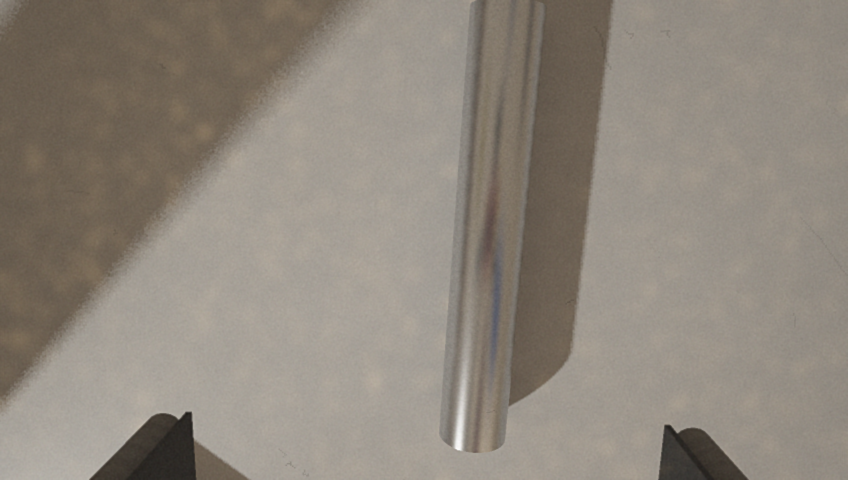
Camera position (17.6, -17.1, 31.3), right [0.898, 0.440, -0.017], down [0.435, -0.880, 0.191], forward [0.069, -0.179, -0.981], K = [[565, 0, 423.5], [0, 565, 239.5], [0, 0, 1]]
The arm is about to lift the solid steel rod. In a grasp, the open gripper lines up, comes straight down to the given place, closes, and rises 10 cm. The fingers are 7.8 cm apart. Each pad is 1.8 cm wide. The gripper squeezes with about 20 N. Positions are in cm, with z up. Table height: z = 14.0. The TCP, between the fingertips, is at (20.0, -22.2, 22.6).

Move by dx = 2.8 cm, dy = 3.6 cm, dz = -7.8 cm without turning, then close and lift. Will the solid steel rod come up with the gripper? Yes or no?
Yes
